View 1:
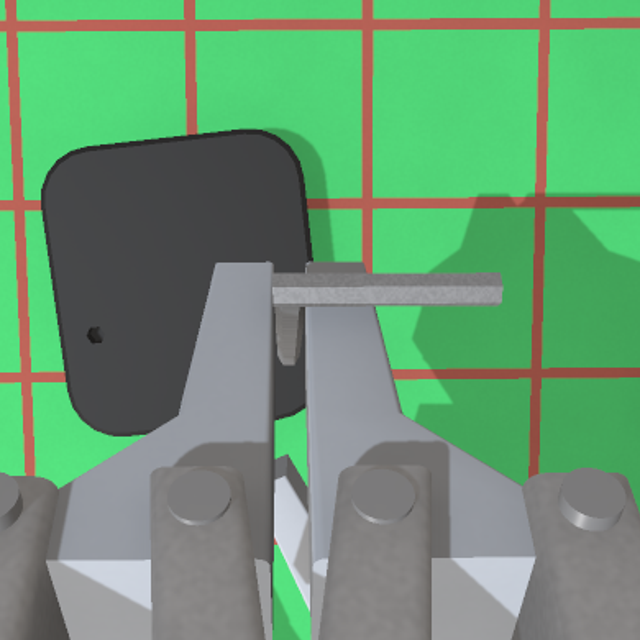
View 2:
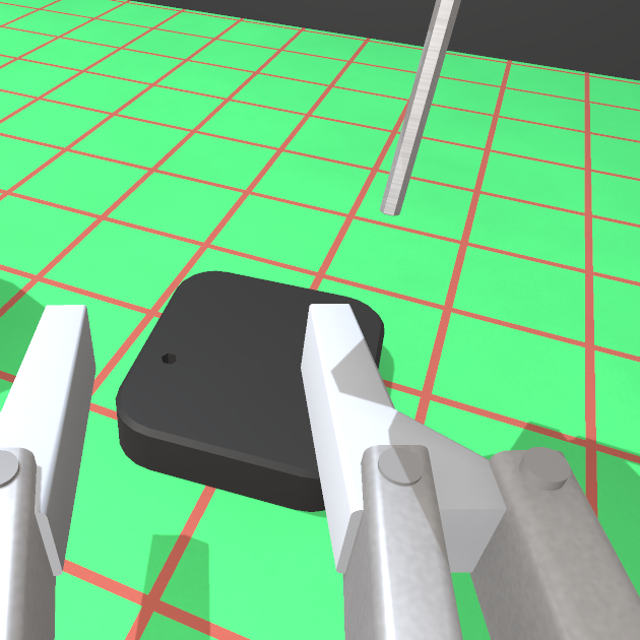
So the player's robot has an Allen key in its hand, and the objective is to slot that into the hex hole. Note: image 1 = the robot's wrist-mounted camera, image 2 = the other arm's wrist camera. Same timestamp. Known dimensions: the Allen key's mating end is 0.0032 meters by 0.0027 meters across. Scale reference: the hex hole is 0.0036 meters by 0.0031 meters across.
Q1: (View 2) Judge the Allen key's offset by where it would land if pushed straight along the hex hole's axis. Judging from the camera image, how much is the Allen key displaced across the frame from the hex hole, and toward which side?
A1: 36 mm toward the right
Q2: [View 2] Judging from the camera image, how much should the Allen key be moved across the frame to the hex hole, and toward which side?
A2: 36 mm toward the left
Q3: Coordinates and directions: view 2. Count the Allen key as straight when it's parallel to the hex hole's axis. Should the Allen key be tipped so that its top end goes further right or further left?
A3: left
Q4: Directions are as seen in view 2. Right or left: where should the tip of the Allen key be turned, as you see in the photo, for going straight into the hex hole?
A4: right
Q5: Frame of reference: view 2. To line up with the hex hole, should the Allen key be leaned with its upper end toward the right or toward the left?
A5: Its upper end should be leaned toward the left.
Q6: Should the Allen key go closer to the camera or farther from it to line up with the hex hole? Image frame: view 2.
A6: Farther
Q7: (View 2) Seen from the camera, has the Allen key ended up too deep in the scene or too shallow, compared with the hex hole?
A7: Too shallow
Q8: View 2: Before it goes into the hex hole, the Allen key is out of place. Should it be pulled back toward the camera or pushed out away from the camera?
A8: Pushed out
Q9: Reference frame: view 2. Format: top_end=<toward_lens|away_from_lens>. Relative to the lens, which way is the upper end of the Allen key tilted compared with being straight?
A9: top_end=away_from_lens
